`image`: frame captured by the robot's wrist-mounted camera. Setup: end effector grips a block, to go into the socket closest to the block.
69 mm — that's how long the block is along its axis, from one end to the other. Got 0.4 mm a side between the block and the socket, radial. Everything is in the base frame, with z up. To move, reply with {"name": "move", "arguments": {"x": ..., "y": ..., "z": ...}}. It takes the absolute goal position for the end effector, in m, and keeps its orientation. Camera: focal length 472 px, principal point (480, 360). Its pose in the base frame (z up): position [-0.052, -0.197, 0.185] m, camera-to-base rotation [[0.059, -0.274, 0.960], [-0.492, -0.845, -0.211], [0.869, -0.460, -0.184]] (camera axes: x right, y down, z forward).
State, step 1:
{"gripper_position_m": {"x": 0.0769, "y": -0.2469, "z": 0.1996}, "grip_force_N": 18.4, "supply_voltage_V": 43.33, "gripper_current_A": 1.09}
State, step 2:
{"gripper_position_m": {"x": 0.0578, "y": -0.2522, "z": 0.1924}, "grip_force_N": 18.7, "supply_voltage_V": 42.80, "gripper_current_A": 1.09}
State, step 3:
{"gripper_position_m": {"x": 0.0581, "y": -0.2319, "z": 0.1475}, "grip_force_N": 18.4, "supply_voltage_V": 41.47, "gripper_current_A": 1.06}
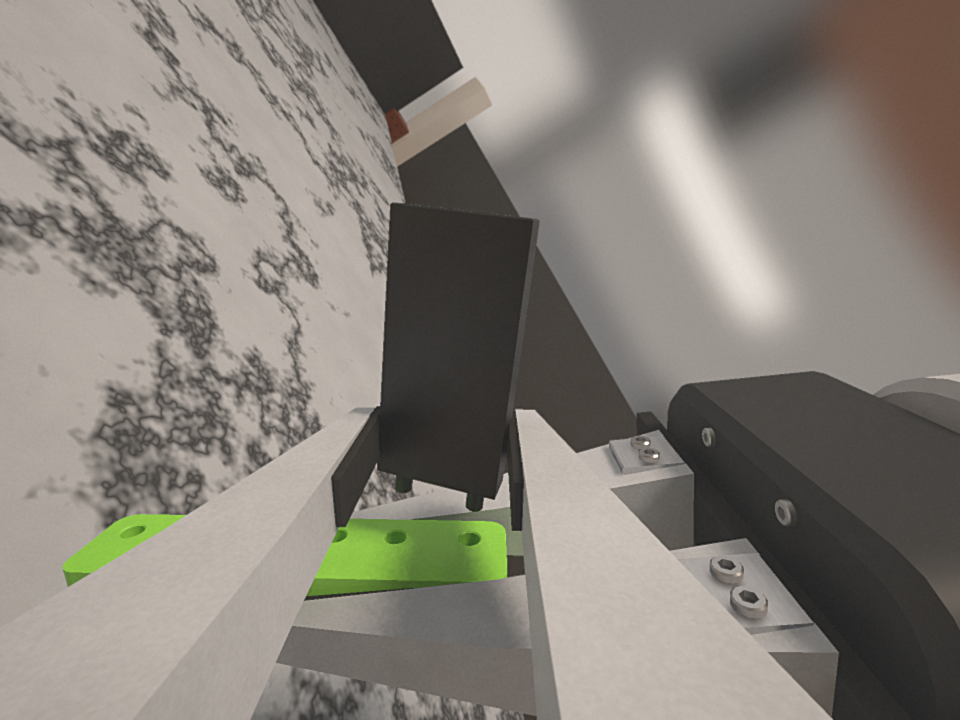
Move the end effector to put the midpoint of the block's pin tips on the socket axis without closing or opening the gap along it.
{"name": "move", "arguments": {"x": 0.0566, "y": -0.2312, "z": 0.1463}}

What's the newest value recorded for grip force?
18.4 N

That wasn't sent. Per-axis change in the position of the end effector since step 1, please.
{"x": -0.0188, "y": 0.0150, "z": -0.0521}
